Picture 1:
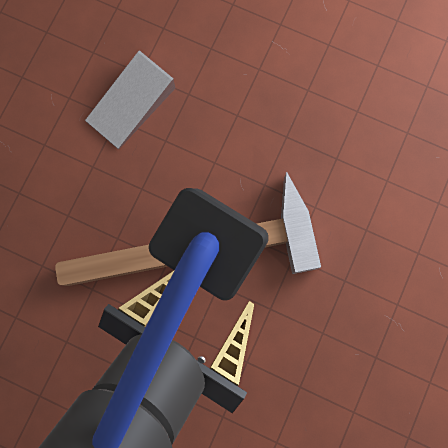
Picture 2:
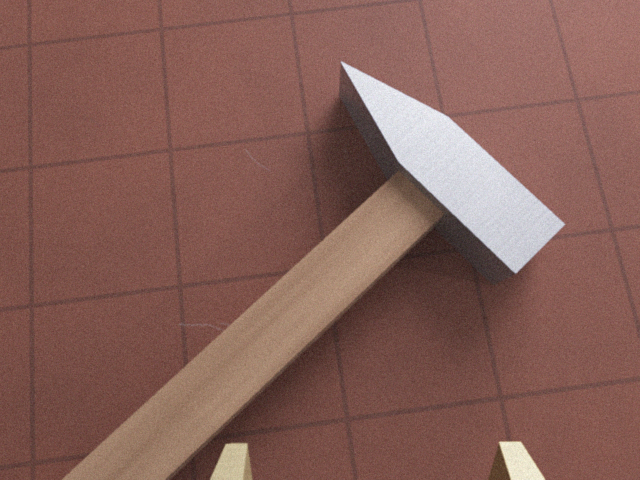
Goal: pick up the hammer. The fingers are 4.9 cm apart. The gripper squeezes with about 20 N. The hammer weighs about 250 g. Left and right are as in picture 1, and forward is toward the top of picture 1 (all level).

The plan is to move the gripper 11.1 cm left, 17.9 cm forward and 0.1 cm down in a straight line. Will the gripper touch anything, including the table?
No.
